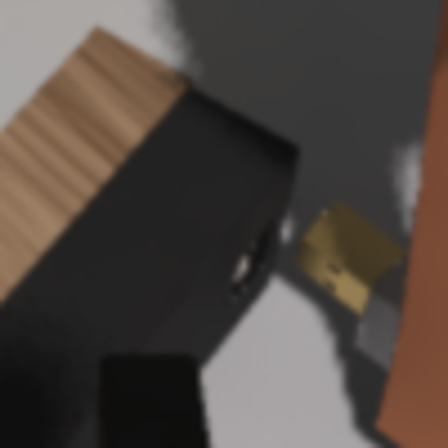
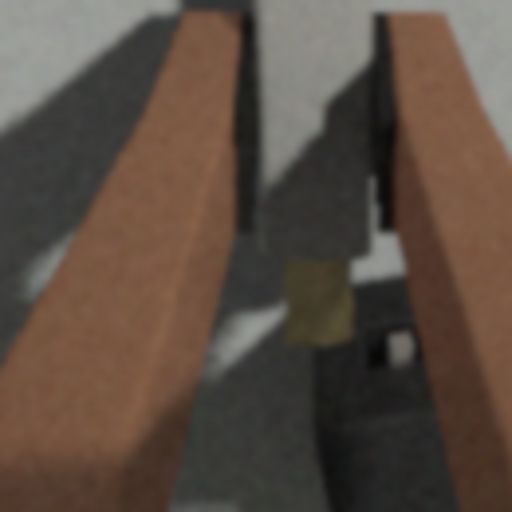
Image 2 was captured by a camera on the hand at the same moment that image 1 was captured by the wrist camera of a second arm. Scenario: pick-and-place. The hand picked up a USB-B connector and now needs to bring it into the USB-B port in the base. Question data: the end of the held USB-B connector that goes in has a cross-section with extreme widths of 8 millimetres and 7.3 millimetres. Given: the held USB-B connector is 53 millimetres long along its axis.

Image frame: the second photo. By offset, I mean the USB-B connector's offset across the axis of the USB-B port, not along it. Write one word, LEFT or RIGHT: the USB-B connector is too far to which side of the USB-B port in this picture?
LEFT

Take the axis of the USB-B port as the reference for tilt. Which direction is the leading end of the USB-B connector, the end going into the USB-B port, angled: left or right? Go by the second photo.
left

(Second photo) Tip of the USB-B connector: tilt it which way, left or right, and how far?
9° to the right
